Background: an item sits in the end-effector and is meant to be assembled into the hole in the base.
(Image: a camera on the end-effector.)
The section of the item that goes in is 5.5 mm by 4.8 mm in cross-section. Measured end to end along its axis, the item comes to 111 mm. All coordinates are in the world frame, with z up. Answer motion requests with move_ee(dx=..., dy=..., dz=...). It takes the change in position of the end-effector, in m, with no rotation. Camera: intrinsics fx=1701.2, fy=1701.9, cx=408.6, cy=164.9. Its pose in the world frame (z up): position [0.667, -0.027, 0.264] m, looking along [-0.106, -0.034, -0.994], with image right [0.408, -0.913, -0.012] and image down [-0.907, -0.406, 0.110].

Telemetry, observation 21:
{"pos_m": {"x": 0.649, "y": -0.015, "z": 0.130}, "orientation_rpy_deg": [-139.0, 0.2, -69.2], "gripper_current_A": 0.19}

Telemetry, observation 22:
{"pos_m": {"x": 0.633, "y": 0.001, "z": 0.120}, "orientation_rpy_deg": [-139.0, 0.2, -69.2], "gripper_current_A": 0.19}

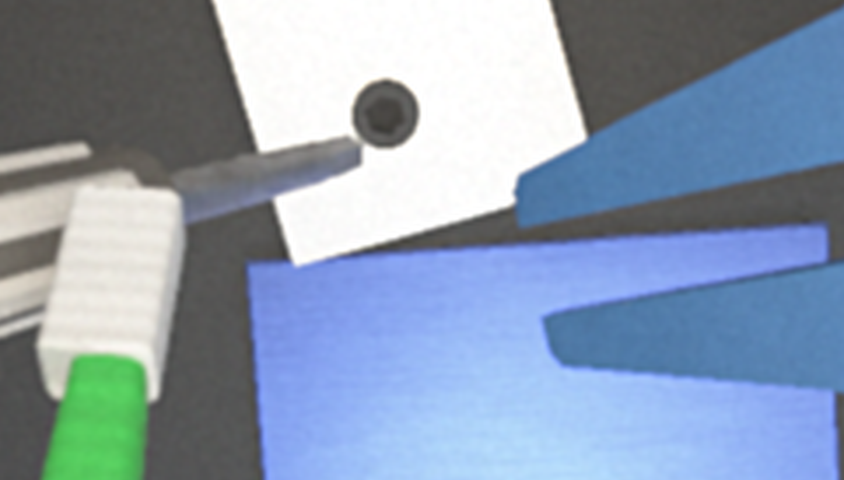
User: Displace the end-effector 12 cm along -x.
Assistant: move_ee(dx=-0.120, dy=0.000, dz=0.000)

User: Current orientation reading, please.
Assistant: [-139.0, 0.2, -69.2]

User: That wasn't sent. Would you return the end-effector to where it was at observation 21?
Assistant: move_ee(dx=0.016, dy=-0.016, dz=0.010)
